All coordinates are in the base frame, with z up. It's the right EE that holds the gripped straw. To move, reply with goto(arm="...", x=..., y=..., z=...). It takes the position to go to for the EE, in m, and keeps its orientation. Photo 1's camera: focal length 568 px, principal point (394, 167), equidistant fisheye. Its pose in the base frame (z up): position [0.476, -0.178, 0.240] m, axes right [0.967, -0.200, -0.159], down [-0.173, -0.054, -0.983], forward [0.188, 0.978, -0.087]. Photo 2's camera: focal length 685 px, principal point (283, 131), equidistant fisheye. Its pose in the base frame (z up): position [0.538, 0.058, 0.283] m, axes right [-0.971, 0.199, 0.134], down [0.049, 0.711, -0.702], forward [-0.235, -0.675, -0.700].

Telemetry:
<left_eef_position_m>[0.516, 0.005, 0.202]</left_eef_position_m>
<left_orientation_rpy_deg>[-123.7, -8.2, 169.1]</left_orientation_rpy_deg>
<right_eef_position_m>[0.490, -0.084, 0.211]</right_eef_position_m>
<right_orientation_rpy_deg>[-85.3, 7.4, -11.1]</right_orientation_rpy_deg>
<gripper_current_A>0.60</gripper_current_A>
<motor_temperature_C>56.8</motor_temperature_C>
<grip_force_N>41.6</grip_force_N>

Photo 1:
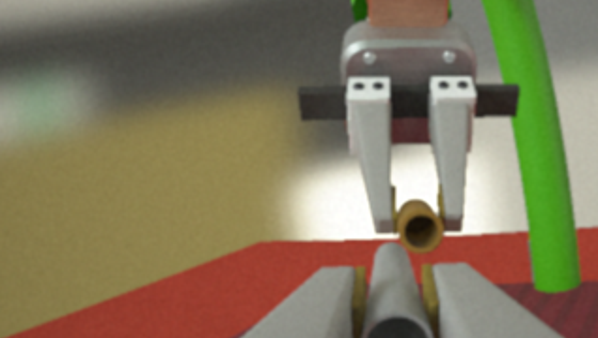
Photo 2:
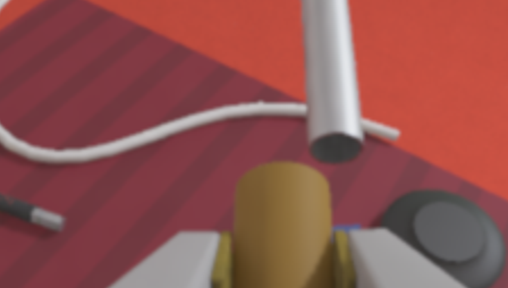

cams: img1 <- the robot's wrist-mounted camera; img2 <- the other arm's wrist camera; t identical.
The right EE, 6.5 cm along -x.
goto(arm="right", x=0.425, y=-0.084, z=0.211)
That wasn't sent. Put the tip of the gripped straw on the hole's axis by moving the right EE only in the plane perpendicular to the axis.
goto(arm="right", x=0.500, y=-0.086, z=0.215)
